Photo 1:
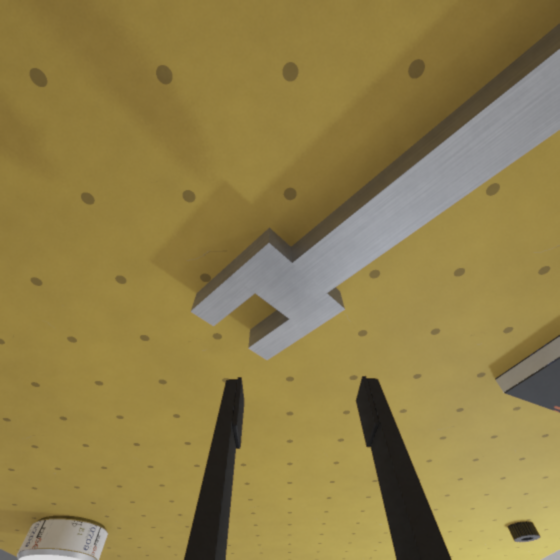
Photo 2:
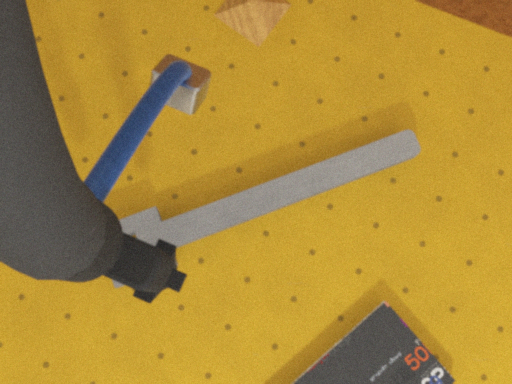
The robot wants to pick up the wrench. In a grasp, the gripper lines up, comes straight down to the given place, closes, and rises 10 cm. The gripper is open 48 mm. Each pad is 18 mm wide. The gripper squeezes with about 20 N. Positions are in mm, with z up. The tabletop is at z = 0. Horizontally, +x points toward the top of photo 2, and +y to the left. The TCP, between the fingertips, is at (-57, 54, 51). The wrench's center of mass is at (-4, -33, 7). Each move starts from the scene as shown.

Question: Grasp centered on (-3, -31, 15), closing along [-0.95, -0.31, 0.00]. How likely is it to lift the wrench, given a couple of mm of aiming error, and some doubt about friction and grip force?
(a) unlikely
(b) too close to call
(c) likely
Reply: b

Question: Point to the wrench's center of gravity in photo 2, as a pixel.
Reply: (249, 204)

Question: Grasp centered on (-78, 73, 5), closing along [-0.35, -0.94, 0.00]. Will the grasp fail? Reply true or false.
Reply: true

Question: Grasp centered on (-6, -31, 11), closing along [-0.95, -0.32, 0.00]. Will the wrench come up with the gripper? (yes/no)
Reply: yes

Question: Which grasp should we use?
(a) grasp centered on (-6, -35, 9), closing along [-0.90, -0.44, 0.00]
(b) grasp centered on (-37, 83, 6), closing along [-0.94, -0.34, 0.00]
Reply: (a)

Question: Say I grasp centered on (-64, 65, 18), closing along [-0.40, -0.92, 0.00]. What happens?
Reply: The fingers miss it, and close on air.

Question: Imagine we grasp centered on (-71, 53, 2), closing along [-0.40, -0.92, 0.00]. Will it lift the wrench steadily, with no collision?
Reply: No
